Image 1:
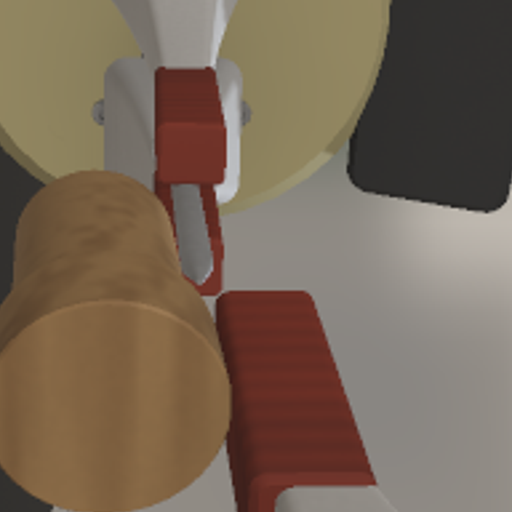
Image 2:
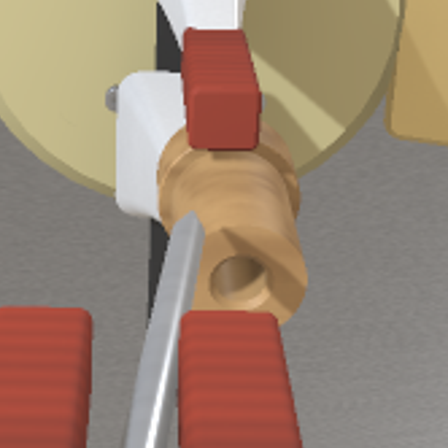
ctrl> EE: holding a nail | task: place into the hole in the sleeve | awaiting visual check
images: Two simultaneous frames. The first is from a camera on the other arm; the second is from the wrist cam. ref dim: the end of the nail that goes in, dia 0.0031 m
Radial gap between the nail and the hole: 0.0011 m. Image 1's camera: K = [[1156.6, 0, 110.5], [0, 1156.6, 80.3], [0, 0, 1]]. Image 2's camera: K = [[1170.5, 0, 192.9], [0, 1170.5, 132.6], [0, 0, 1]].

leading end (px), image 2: [192, 212]
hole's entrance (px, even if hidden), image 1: [94, 242]
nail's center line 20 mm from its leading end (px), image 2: [170, 316]
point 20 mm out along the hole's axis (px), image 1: [87, 152]
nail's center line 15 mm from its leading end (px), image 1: [191, 228]

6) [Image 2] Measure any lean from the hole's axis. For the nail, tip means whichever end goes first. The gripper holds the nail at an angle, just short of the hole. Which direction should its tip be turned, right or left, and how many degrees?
Left, 7 degrees

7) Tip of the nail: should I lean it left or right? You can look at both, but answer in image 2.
Left.
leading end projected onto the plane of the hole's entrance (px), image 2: [191, 200]
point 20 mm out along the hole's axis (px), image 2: [259, 408]

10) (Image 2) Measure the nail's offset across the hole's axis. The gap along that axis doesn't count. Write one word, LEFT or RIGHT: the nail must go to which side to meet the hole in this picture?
RIGHT

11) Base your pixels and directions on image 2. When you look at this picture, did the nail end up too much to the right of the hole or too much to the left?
left
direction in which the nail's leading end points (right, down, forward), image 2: [0.09, -0.36, 0.93]
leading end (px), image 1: [199, 282]
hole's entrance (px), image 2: [241, 283]

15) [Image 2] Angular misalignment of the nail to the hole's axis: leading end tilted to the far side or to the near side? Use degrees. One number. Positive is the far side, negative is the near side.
5
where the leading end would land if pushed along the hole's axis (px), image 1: [203, 296]

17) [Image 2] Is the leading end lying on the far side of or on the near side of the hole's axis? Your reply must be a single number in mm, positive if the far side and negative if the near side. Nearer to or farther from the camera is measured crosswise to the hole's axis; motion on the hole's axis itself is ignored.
-10.2

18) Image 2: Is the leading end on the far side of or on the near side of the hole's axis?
near side

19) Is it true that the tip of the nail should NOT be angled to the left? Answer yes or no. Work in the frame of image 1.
yes

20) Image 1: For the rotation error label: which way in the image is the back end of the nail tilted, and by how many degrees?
Right, 3°
